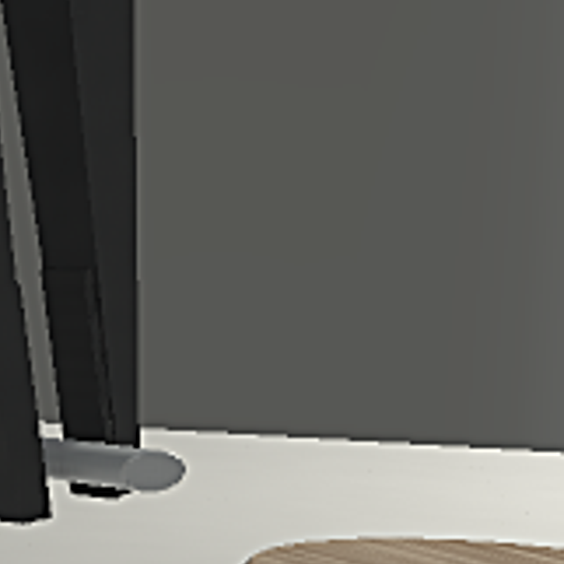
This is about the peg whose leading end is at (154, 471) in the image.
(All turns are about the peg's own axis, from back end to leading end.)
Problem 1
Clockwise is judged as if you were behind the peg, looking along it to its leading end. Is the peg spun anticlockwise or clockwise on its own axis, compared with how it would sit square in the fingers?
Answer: Anticlockwise

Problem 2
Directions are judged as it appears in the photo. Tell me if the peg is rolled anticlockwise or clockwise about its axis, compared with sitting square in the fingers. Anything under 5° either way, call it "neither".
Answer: Clockwise

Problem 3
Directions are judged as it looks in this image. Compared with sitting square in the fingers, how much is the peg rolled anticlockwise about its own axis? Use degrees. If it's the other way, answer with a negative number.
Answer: -10
